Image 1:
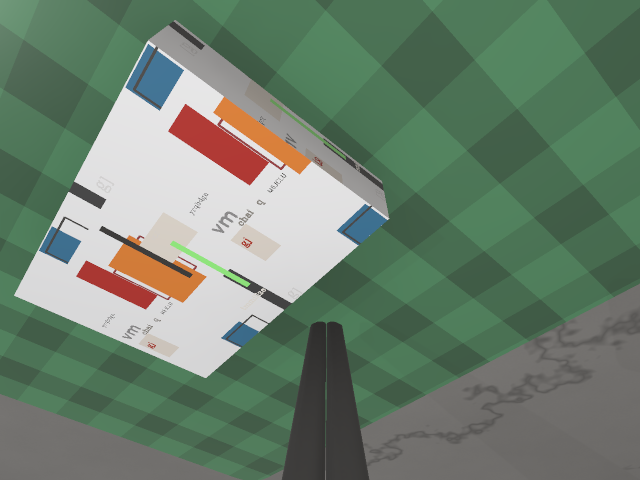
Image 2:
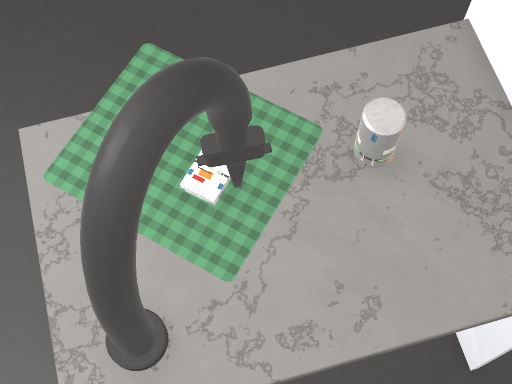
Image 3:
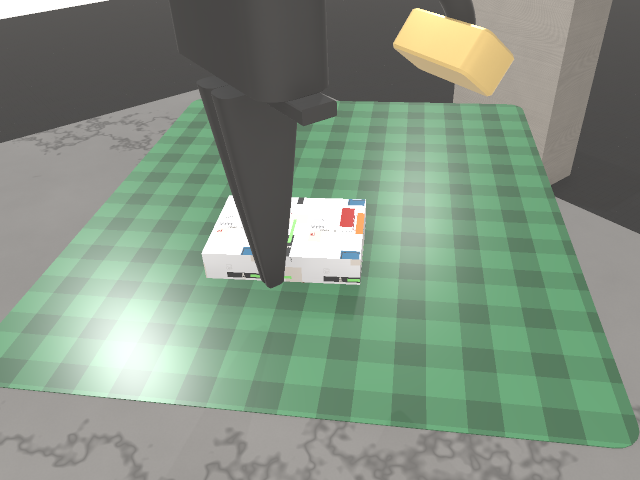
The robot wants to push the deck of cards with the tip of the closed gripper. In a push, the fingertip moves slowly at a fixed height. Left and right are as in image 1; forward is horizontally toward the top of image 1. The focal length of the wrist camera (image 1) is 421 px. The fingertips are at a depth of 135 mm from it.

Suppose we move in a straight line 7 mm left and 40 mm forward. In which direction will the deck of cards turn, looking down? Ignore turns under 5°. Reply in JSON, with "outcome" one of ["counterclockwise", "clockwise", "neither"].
{"outcome": "counterclockwise"}

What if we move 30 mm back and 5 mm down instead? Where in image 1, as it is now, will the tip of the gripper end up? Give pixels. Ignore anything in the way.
(326, 370)

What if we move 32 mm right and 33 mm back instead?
(413, 388)

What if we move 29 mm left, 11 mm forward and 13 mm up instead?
(223, 338)

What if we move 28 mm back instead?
(325, 378)
